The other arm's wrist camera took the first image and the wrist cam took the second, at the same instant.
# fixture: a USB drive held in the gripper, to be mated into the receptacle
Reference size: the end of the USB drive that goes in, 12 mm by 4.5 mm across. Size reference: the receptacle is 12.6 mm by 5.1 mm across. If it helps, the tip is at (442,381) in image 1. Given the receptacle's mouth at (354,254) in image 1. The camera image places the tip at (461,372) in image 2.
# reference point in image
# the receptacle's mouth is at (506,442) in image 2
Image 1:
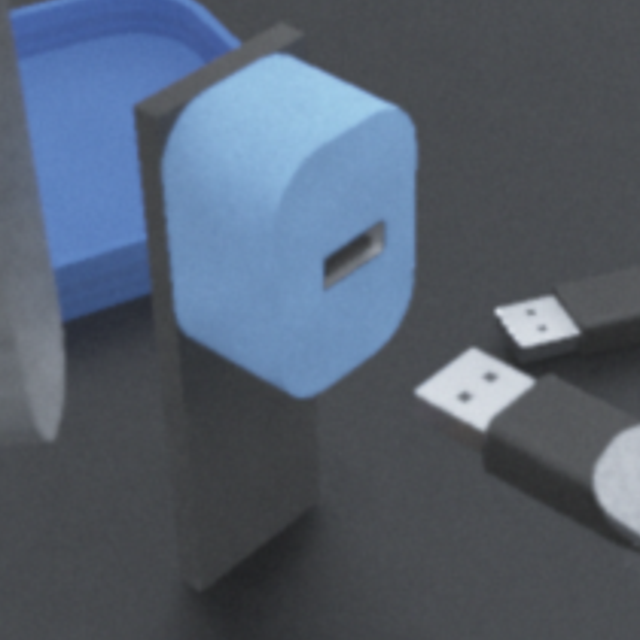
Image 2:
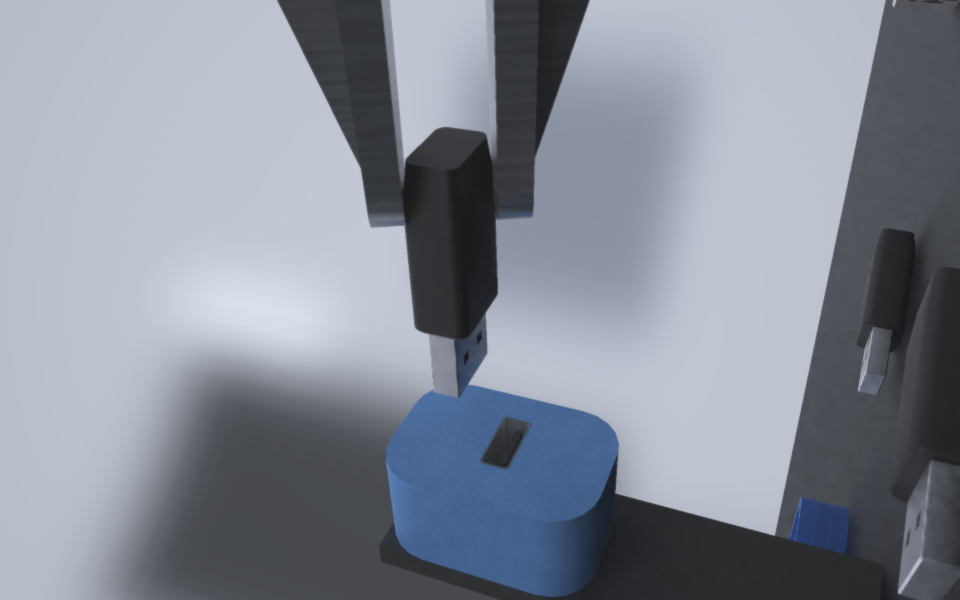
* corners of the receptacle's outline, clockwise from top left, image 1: (323,259), (383,220), (383,249), (324,289)
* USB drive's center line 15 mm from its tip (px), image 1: (534,431)
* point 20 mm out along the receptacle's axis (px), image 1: (464,312)
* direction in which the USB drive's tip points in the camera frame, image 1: [-0.79, -0.46, 0.40]
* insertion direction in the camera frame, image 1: [-0.79, -0.47, 0.40]
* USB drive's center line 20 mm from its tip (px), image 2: (454,267)
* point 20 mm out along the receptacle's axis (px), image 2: (503,359)
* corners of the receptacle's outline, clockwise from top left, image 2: (505,417), (530,423), (506,468), (481,461)
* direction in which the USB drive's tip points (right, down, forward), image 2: [0.04, 0.82, 0.57]
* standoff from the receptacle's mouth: 28.2 mm
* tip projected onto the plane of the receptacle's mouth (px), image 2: (469,495)
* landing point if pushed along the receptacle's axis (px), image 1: (282,294)
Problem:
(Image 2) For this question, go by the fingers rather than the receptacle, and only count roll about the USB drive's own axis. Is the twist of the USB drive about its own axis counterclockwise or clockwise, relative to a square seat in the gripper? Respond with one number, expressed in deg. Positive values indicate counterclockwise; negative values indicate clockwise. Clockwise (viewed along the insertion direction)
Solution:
-25
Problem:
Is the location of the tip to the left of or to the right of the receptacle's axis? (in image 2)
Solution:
left
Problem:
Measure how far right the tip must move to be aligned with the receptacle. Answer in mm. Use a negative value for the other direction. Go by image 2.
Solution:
7.2
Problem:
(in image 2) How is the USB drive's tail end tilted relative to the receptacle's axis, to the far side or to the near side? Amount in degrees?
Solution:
0 degrees
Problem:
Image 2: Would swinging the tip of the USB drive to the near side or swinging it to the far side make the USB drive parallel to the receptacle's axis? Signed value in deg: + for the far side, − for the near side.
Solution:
0
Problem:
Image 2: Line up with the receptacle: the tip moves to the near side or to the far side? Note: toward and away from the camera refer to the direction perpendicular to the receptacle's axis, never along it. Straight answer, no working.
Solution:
far side
